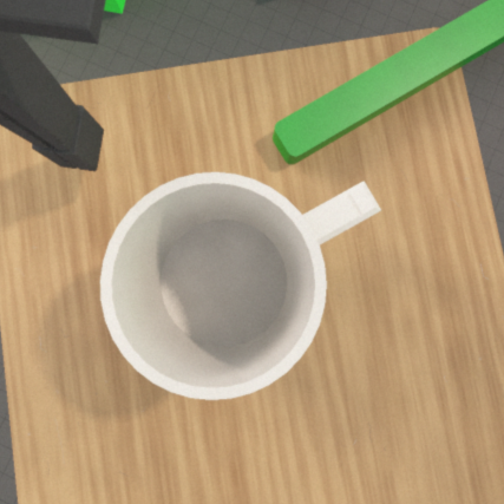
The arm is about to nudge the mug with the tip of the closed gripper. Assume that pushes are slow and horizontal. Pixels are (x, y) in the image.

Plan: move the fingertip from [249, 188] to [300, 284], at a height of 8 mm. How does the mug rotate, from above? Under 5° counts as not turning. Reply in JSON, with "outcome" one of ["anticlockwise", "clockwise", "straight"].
{"outcome": "clockwise"}
